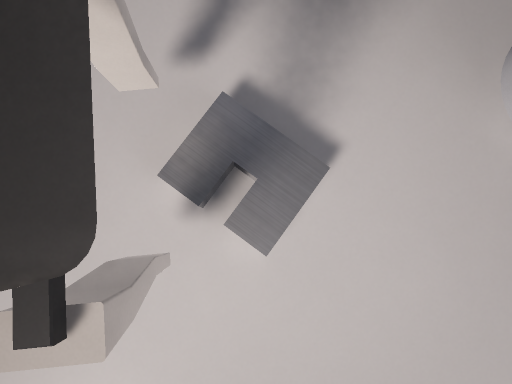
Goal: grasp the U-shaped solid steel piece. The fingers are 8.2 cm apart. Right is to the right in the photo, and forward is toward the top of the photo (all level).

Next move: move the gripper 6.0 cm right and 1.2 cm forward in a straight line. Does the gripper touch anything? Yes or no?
No
